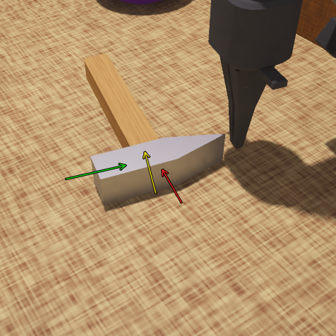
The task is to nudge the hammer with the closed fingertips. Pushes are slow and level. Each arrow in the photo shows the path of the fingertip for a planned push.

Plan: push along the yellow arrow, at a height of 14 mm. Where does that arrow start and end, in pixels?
From [155, 193] to [145, 152]

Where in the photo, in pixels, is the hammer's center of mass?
[146, 160]

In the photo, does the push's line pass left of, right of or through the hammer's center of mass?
Through it

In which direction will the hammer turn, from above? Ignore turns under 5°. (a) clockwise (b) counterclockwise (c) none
c
